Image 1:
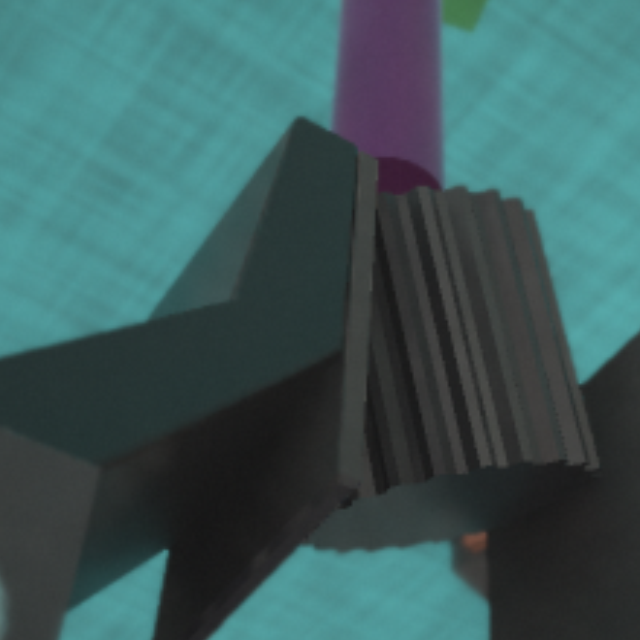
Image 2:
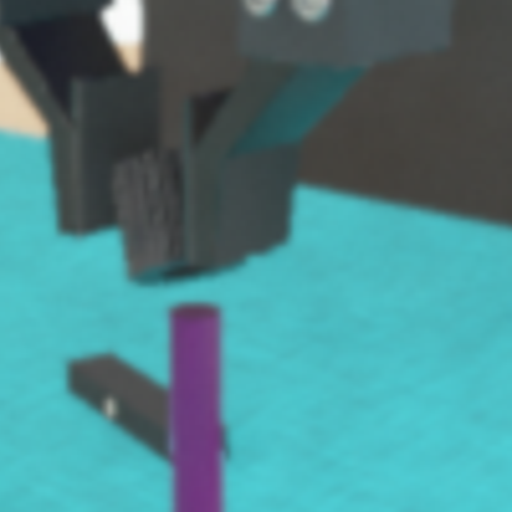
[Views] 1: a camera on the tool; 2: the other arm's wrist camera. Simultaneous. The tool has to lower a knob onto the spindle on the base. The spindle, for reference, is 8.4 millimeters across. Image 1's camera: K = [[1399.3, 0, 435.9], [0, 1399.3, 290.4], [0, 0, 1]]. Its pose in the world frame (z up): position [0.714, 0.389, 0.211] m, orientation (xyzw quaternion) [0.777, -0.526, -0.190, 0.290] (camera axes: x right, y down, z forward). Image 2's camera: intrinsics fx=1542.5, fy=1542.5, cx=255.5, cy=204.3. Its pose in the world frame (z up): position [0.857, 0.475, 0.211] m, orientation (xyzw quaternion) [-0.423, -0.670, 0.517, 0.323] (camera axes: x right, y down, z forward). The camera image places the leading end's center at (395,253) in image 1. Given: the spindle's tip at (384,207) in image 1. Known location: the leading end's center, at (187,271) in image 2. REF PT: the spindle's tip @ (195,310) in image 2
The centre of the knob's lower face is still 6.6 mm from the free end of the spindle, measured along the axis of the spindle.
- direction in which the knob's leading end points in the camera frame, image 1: [-0.21, -0.91, 0.36]
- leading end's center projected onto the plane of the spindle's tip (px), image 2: (188,313)
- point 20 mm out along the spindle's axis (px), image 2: (193,182)
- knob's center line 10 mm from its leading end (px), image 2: (177,207)

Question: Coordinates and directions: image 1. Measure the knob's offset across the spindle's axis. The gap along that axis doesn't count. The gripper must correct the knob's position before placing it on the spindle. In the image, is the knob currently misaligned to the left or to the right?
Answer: To the right
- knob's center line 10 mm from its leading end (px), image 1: (427,401)
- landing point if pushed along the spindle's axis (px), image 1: (396,191)

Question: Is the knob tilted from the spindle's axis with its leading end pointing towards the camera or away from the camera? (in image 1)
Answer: towards

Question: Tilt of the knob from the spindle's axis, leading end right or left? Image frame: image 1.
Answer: left
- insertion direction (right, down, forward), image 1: [-0.01, -0.65, 0.76]

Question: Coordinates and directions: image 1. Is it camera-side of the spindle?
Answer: Yes.
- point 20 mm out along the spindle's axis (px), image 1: (378,420)
